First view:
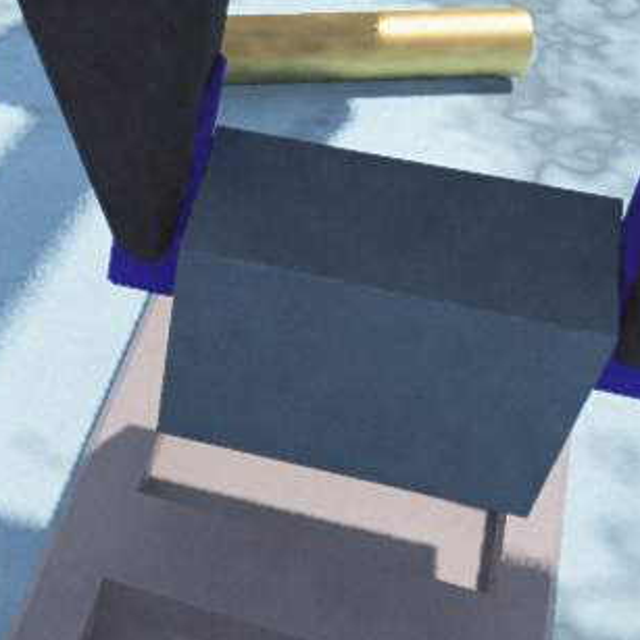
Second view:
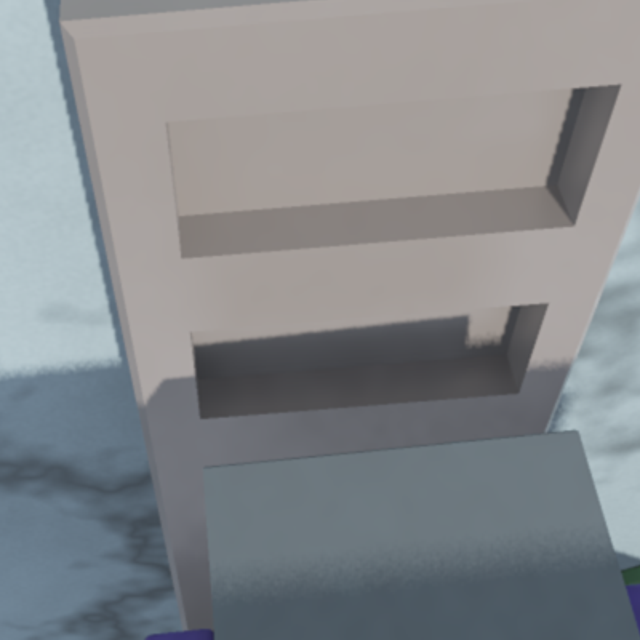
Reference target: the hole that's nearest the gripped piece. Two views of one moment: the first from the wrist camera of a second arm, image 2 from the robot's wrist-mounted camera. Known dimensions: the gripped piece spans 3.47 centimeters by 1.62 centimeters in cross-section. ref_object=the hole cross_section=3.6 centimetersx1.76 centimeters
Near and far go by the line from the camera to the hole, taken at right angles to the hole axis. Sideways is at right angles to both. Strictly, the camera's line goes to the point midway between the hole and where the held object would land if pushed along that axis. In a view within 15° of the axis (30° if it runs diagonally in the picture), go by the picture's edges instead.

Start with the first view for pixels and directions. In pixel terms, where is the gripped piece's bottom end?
(347, 409)

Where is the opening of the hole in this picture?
(326, 480)

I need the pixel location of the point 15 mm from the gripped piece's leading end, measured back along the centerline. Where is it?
(377, 311)

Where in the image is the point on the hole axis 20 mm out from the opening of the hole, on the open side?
(366, 341)

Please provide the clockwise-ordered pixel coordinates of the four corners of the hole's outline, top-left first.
(179, 380), (513, 470), (496, 596), (136, 491)

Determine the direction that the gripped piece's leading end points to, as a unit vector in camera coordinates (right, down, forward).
[0.04, 0.64, 0.77]

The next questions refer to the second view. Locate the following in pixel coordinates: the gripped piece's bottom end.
(384, 475)

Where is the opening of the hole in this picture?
(363, 364)

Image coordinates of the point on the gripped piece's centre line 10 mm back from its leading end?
(403, 582)

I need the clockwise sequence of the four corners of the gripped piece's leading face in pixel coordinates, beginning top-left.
(202, 466), (578, 428), (546, 483), (217, 515)

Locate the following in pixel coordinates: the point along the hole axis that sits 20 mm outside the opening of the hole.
(401, 551)

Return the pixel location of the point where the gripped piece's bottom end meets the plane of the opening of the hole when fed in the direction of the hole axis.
(363, 371)

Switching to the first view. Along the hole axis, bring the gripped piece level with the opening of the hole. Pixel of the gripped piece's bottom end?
(324, 489)

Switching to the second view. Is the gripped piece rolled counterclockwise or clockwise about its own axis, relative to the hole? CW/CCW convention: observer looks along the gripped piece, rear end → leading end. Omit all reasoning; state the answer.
counterclockwise

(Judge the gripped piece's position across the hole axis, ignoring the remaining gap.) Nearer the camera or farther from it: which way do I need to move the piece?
Nearer the camera.

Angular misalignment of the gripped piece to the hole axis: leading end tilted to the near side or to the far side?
near side

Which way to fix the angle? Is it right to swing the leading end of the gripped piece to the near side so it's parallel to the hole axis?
no
